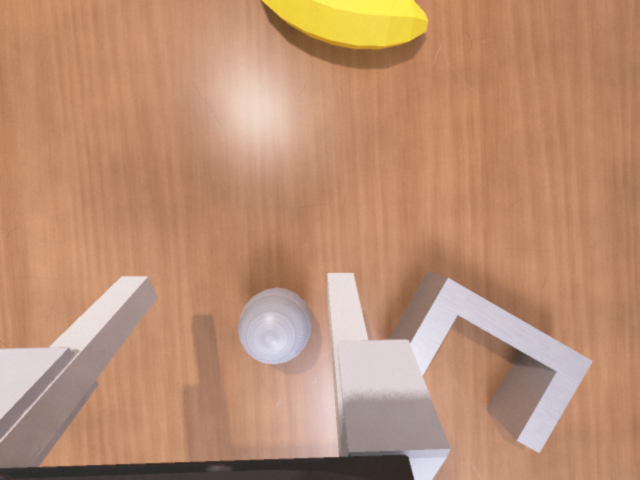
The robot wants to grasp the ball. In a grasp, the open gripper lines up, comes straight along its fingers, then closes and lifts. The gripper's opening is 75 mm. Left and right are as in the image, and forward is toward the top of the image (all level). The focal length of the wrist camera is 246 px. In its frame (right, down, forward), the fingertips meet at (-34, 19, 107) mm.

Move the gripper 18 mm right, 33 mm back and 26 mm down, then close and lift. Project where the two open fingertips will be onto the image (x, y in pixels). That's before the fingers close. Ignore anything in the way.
(219, 337) and (357, 334)

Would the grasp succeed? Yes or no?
Yes

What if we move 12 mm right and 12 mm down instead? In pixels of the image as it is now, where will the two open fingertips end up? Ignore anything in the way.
(194, 281) and (349, 278)
